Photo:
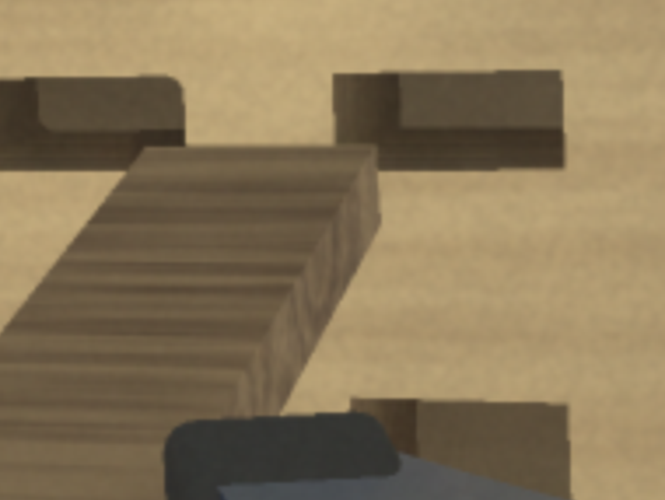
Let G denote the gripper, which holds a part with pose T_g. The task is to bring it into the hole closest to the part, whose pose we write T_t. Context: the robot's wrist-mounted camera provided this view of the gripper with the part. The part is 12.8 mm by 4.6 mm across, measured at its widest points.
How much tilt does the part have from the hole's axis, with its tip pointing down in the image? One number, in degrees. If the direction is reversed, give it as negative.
-10.7

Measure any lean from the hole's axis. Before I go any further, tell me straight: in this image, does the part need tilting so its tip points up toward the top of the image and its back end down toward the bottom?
No

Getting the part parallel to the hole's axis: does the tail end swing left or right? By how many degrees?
Left, 1.1°

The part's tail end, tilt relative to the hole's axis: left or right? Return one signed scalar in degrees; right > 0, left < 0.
1.1

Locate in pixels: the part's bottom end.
[264, 182]

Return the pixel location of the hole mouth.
[447, 121]

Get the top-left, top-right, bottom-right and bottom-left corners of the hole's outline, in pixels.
[331, 73], [562, 69], [565, 170], [335, 170]

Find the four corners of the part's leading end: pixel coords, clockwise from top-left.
[148, 144], [376, 142], [382, 222], [155, 221]

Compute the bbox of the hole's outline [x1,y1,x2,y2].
[331, 69, 565, 170]

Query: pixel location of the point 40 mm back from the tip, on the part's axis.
[73, 472]

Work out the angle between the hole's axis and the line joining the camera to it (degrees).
12.2°

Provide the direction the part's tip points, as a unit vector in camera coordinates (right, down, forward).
[0.39, -0.29, 0.88]

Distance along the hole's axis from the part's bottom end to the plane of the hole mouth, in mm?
Hard to tell when looking along the axis: probably 21 to 43 mm. A side view would help.

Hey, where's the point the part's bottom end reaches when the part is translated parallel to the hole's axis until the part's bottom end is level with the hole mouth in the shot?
[376, 114]
